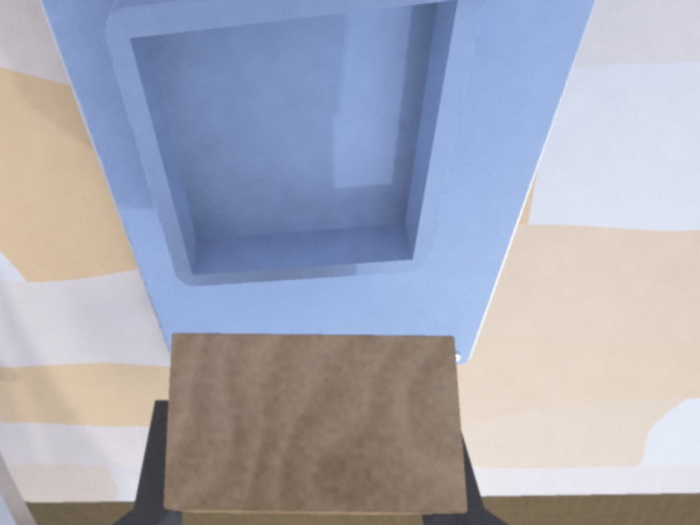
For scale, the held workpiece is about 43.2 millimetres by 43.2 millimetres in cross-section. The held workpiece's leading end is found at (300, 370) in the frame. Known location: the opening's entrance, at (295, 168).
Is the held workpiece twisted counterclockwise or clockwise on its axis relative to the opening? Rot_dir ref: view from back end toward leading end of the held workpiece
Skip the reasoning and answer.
Clockwise
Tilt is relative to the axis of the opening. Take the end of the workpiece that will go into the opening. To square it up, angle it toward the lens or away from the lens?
Away from the lens
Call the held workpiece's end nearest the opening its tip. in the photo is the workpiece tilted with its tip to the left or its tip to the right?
right
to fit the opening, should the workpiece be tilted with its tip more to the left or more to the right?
left
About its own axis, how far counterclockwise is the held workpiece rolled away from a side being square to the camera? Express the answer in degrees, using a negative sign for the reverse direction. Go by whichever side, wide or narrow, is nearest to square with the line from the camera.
-5.1
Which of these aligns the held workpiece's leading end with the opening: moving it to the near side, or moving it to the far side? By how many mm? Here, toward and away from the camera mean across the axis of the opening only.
Near side, 26 mm
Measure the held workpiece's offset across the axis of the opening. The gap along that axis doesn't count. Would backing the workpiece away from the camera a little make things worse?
Yes
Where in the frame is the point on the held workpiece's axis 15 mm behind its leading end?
(301, 448)
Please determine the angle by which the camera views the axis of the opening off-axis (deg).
33.0°
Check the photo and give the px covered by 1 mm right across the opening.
5.6
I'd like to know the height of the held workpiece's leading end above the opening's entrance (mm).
25 mm
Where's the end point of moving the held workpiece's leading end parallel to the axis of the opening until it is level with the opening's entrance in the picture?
(296, 277)
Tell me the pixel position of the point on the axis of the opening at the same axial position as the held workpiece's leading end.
(300, 266)
